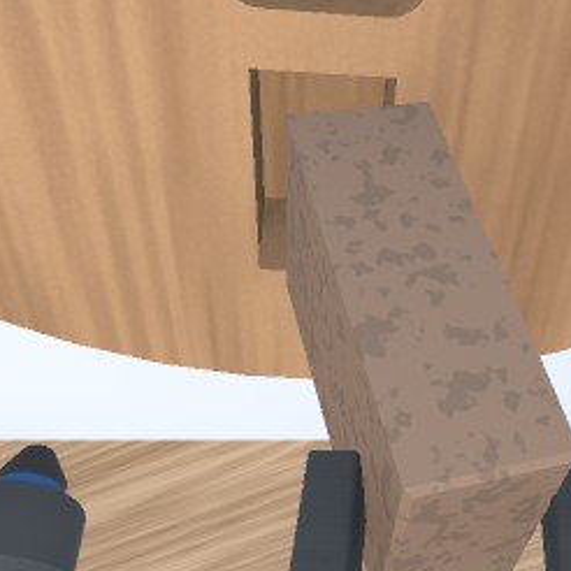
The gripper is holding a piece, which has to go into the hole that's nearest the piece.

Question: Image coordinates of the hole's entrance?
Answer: x=322, y=182
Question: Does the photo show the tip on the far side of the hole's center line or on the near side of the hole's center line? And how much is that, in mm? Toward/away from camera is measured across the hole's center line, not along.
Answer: near side, 1.2 mm
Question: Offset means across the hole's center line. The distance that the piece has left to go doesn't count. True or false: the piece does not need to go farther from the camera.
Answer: False
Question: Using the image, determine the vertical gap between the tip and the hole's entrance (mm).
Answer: 6.4 mm
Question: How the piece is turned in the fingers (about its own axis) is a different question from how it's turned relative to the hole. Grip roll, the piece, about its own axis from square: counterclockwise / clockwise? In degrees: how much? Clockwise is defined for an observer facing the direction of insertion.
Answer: clockwise, 9°
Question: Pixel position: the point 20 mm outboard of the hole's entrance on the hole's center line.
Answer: x=322, y=257
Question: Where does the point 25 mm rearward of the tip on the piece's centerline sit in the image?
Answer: x=390, y=316
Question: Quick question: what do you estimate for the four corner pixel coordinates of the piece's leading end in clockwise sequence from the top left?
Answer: x=290, y=115, x=420, y=103, x=396, y=264, x=291, y=279
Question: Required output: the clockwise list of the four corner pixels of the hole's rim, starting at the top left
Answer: x=248, y=68, x=396, y=77, x=381, y=273, x=259, y=269
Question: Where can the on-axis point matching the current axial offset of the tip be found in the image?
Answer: x=322, y=204
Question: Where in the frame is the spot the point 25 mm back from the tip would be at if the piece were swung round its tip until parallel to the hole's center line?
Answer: x=354, y=301
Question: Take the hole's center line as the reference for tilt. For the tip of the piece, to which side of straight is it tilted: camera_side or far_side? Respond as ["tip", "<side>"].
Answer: ["tip", "camera_side"]
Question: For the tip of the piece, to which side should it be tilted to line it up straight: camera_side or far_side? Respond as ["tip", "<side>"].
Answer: ["tip", "far_side"]
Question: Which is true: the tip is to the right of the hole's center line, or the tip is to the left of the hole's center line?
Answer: right
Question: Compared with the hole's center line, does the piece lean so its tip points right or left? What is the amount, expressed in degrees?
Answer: left, 13°
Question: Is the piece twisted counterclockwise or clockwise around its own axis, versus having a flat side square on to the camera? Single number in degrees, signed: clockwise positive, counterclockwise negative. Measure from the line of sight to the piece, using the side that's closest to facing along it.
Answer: 16
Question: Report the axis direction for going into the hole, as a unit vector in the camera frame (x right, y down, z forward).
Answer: [-0.10, -0.75, 0.65]
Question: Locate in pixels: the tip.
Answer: x=350, y=199
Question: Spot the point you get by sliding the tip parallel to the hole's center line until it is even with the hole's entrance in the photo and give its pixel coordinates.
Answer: x=349, y=176
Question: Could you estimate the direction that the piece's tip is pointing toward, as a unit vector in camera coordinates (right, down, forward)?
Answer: [-0.30, -0.83, 0.47]
